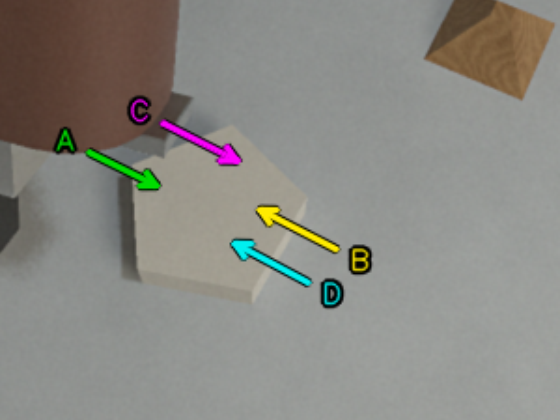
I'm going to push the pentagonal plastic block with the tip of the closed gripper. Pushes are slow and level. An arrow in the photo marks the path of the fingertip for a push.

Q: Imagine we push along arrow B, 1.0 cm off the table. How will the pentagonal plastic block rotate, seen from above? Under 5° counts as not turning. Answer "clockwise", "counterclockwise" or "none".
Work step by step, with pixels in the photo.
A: The push goes from [336, 249] to [260, 209].
In the photo, it goes mostly left.
The center of mass is at [213, 215].
The push's line passes above the center of mass.
Pushing left, above the center of mass, turns it counterclockwise.
Answer: counterclockwise
